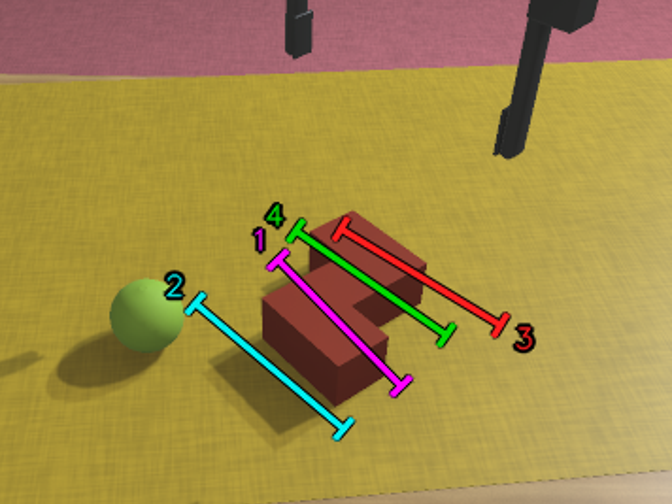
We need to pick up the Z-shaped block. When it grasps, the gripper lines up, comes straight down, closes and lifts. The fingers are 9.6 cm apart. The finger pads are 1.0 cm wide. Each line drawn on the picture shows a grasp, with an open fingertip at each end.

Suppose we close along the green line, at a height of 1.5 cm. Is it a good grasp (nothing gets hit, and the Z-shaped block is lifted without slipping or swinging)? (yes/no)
yes
